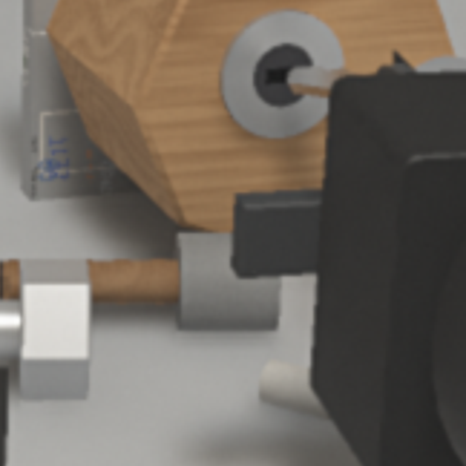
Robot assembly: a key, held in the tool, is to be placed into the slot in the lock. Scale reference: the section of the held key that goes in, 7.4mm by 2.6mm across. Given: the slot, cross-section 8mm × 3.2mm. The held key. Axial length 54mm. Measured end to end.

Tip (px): (295, 75)
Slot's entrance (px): (283, 75)
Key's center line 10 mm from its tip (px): (325, 80)
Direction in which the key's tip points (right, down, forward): [-0.59, -0.10, 0.80]
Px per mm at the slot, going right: 4.6
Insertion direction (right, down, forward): [-0.39, -0.29, 0.87]
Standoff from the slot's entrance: 5.7 mm
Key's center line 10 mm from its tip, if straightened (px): (314, 89)
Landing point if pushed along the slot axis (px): (284, 67)
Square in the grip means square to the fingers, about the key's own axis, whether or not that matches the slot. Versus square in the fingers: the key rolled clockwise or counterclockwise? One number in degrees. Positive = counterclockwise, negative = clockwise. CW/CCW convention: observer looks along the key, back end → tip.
30.1
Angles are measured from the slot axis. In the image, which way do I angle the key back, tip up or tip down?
Tip up
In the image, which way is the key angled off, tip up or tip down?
Tip down
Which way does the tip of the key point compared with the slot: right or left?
Left
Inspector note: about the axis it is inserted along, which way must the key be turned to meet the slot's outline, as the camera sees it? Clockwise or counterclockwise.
clockwise
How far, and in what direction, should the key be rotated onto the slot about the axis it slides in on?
27.7 degrees clockwise
